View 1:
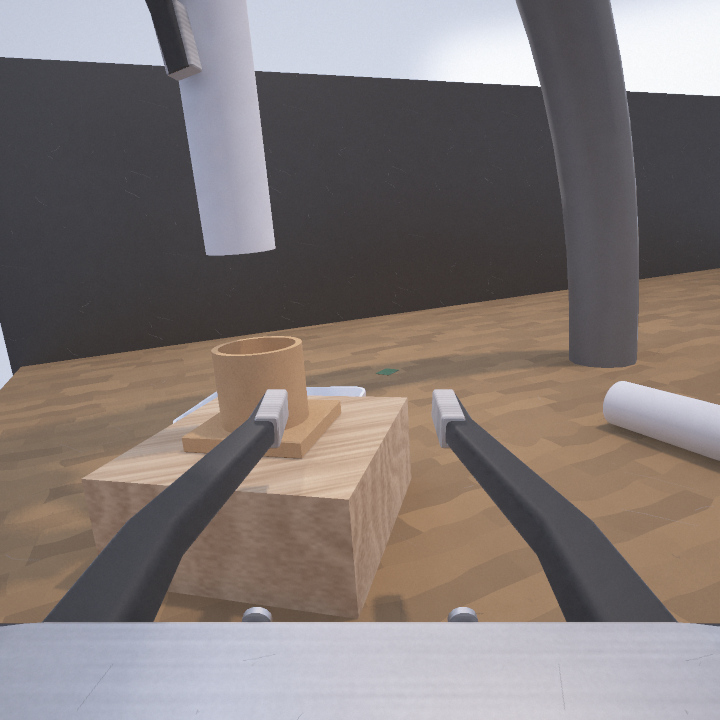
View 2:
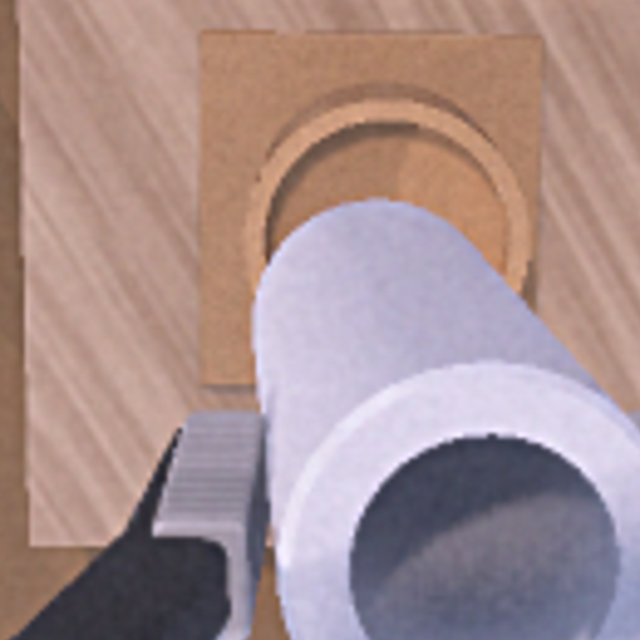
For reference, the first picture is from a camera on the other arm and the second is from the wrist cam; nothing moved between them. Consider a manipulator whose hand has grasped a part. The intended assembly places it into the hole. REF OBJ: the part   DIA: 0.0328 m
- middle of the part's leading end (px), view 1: [241, 251]
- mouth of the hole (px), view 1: [257, 345]
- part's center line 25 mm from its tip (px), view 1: [233, 196]
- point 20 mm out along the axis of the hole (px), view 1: [252, 305]
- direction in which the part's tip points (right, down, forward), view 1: [0.07, 0.95, 0.30]
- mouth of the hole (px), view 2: [387, 243]
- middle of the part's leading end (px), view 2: [376, 322]
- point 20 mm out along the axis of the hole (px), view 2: [390, 264]
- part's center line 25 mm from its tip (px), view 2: [392, 359]
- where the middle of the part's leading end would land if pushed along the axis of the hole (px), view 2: [371, 266]
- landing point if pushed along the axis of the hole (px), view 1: [252, 344]

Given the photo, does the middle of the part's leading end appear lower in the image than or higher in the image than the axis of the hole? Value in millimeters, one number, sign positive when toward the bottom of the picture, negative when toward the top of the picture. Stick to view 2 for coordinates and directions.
3.7

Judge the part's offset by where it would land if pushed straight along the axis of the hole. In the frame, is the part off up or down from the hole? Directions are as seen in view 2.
down

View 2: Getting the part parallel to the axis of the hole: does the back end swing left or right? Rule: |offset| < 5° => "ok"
ok

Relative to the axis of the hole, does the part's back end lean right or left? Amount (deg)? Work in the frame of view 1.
left, 1°

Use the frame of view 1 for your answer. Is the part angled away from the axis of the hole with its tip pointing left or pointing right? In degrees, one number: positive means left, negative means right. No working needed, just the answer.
-1

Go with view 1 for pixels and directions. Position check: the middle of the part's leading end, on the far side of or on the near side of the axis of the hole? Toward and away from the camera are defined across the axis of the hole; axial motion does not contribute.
far side

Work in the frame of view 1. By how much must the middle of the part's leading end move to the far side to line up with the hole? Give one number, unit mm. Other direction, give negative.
-3.8
